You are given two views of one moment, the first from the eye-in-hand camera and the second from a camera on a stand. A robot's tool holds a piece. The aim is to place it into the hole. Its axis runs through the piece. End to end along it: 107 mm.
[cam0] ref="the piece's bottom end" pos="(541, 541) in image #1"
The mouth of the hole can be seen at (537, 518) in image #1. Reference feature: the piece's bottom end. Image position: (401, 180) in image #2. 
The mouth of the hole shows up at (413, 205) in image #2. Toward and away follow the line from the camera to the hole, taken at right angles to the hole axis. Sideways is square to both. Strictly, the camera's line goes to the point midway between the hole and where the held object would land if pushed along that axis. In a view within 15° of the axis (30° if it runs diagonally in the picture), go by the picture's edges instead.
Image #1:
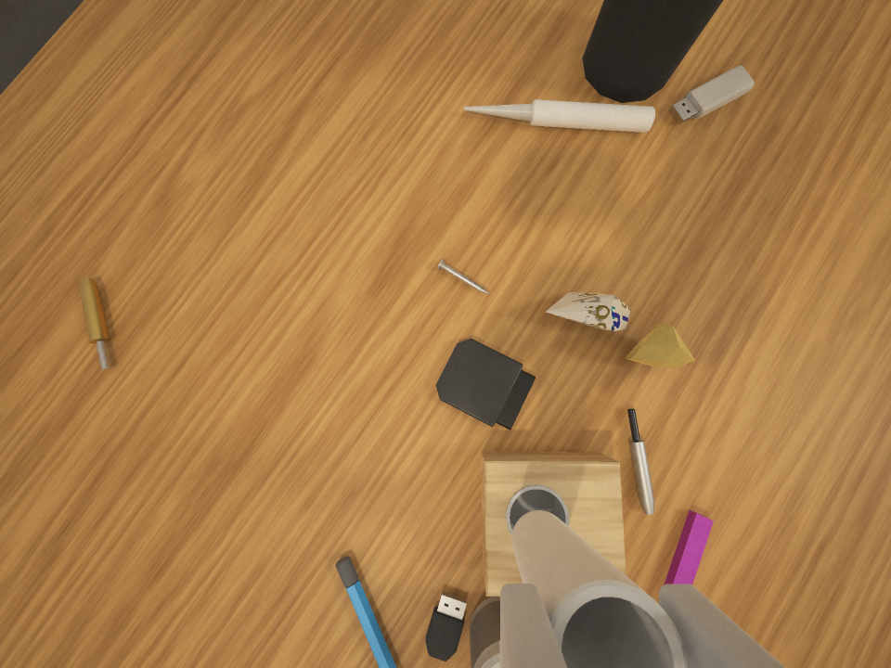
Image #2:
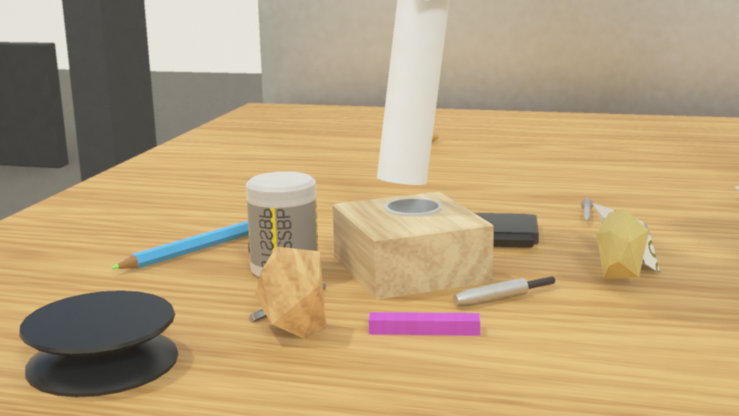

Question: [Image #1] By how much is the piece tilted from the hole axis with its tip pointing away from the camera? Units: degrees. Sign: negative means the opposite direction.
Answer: 10
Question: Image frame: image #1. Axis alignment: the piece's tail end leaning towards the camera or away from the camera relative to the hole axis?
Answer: Towards
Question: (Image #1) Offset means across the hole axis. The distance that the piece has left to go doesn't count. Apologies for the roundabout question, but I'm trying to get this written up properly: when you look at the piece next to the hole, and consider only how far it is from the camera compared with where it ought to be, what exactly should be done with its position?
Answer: Move it closer to the camera
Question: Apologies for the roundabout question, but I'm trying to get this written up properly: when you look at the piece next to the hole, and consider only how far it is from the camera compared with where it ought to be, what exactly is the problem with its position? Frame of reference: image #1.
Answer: It's too far from the camera
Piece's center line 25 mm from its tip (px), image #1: (549, 555)
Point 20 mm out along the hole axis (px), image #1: (546, 533)
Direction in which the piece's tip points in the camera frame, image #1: [0.10, 0.29, 0.95]
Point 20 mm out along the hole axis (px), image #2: (412, 169)
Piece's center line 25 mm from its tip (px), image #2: (407, 132)
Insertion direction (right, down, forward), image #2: [0.02, 0.96, 0.28]
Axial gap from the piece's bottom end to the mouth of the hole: 14.2 mm
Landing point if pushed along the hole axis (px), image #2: (402, 206)
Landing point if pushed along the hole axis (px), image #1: (535, 530)
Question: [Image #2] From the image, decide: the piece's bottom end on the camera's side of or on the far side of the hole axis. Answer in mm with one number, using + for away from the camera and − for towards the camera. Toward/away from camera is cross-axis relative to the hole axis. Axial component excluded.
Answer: -0.7
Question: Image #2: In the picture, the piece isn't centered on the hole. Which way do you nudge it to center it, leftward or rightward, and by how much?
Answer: Rightward, 5.8 mm
